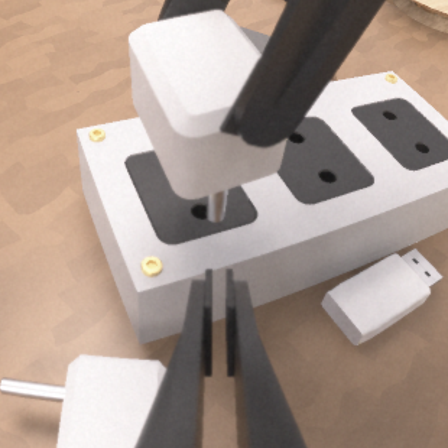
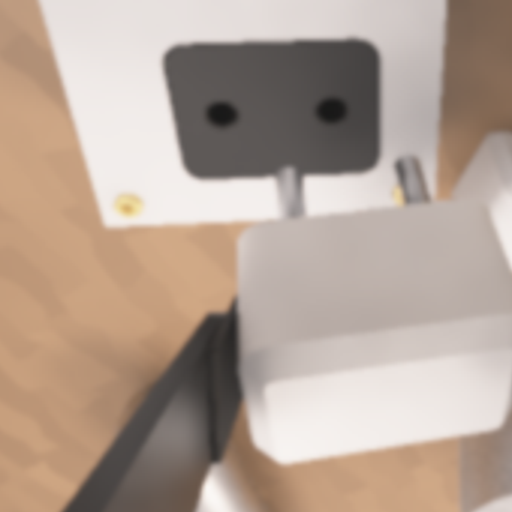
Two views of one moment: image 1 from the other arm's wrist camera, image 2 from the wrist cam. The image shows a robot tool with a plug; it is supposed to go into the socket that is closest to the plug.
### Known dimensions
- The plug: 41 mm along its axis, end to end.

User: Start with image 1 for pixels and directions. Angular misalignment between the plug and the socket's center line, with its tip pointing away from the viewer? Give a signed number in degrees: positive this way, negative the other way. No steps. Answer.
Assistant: 7
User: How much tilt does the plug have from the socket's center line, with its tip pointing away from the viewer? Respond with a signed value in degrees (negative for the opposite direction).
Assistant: 7
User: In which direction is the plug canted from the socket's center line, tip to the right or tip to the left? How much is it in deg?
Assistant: right, 2°
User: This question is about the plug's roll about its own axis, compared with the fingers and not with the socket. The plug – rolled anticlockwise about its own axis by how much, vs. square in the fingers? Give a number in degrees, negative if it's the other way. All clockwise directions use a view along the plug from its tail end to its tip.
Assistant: -1
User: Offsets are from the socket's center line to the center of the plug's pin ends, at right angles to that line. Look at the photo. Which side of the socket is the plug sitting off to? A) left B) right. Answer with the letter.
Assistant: B
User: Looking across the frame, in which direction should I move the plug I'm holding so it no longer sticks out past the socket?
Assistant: To the left.
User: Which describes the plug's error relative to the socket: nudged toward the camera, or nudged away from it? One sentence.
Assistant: It's nudged toward the camera.
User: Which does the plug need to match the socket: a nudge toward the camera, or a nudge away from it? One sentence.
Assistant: It needs a nudge away from the camera.
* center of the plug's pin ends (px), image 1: (200, 186)
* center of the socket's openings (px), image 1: (188, 187)
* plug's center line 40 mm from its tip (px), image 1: (207, 58)
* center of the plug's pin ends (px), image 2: (348, 168)
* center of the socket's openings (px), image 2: (277, 113)
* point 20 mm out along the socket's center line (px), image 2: (269, 188)
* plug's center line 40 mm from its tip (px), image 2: (392, 402)
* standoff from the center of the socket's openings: 12.8 mm
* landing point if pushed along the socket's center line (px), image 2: (346, 123)
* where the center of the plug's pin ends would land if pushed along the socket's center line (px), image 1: (196, 219)
